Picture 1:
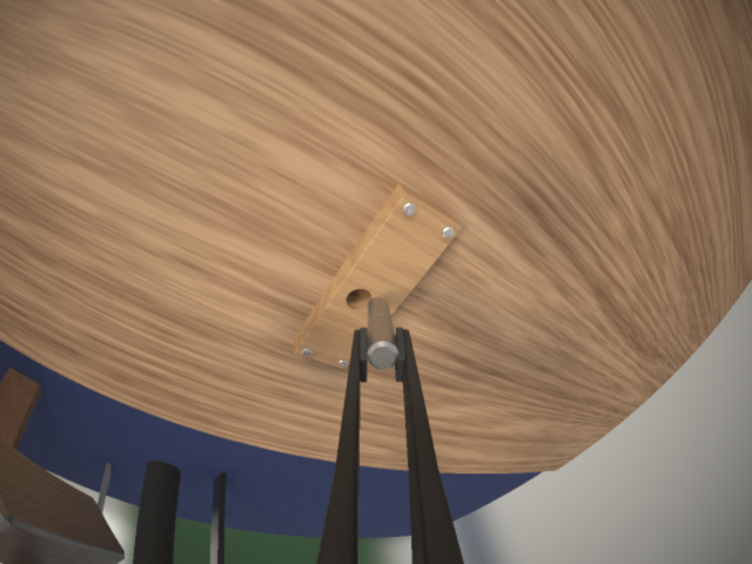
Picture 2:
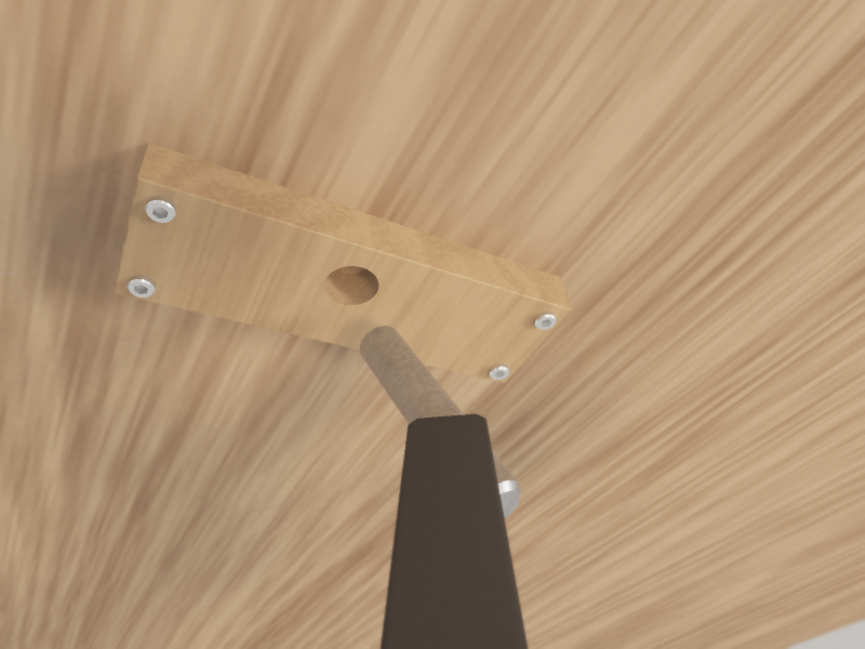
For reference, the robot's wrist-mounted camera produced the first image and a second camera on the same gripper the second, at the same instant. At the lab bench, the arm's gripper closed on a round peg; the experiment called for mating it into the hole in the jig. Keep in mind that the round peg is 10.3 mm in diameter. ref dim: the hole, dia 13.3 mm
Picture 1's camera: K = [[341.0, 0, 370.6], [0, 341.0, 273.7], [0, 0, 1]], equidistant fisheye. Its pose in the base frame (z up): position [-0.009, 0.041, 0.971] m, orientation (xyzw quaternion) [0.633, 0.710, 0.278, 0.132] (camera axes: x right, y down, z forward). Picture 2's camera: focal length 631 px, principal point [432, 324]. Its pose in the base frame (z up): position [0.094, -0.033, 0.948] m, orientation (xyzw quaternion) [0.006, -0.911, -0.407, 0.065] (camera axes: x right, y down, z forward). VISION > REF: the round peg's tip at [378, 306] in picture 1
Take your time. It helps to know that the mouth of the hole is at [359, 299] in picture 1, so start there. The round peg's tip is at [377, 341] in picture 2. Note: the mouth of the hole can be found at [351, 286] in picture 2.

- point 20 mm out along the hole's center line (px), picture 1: [365, 326]
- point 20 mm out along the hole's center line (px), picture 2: [354, 350]
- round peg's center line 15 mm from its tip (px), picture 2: [405, 378]
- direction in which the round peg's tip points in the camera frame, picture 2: [-0.47, -0.53, 0.71]
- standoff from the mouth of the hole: 12.2 mm
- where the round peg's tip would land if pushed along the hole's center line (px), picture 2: [374, 304]
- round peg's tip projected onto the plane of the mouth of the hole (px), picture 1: [373, 290]
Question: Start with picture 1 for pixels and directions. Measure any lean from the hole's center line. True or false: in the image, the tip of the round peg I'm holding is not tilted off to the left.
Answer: True
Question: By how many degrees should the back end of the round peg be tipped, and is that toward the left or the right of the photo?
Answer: 4°, toward the right.
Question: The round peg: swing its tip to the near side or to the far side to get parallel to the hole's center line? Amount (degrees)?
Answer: 24° to the near side
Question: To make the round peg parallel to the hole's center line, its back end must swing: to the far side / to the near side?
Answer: far side
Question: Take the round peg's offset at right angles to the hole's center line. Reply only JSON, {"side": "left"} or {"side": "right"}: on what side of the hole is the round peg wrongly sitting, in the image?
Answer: {"side": "right"}
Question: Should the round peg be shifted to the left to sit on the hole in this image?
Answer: Yes
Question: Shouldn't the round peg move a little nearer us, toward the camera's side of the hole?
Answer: No
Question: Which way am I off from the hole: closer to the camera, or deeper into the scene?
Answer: Closer to the camera.
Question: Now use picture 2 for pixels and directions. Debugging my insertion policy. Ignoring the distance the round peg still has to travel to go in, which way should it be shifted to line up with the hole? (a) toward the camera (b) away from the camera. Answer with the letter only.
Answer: a
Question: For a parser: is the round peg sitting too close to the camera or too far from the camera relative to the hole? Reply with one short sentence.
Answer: It is too far from the camera.
